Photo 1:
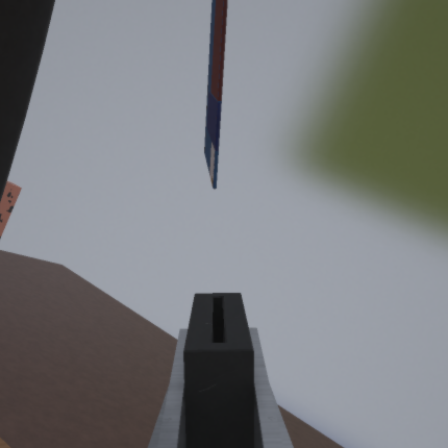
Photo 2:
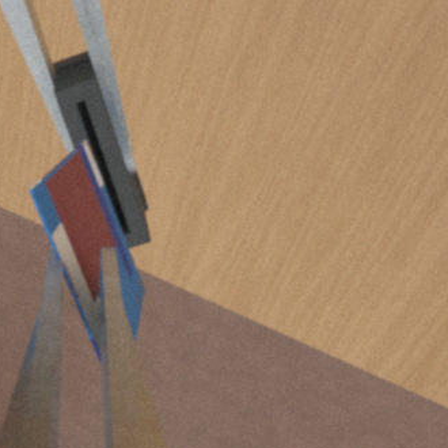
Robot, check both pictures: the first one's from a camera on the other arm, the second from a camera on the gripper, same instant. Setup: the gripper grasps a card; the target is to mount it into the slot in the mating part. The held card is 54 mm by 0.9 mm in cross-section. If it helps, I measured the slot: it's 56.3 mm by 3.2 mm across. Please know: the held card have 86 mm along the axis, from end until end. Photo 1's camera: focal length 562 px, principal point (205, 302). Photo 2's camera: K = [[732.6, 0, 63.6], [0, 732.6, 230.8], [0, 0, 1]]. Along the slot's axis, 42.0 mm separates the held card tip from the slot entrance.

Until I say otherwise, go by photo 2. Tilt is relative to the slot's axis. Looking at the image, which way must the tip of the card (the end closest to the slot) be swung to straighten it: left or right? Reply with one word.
left

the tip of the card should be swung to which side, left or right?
left

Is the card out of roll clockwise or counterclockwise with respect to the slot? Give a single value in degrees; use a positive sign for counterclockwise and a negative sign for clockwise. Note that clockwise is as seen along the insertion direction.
4

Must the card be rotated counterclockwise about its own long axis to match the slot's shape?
No

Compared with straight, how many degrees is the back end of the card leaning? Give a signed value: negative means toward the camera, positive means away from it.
-10°

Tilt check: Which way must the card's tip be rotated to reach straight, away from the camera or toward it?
The tip must be rotated 10° toward the camera.

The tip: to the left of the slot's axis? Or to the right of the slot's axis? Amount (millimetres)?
Right, 2.3 mm

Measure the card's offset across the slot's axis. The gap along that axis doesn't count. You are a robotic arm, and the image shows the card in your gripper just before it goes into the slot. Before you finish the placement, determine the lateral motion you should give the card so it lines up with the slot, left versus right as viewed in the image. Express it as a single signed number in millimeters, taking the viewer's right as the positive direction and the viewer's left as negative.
-2.3 mm

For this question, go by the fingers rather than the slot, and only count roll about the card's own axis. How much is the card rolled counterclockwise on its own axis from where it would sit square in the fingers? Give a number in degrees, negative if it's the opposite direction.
22

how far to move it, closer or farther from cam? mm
closer, 1.7 mm

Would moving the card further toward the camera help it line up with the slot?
Yes
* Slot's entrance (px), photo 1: (218, 315)
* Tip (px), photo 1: (209, 168)
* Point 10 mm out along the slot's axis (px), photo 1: (217, 281)
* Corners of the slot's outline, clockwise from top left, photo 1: (213, 296), (222, 296), (225, 342), (211, 342)
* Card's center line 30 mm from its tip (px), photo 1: (215, 51)
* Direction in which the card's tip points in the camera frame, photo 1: [-0.05, 0.92, 0.40]
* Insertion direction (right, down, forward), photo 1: [0.02, 0.98, 0.21]
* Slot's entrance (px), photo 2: (104, 170)
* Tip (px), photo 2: (114, 216)
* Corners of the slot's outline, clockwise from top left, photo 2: (76, 103), (84, 100), (130, 232), (122, 235)
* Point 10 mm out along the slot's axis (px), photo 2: (105, 179)
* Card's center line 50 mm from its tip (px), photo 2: (96, 257)
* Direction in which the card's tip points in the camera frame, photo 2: [0.16, -0.24, 0.96]
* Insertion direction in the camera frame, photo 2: [0.03, -0.40, 0.92]
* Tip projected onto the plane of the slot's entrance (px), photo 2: (110, 174)
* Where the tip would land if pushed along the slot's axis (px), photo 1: (211, 313)
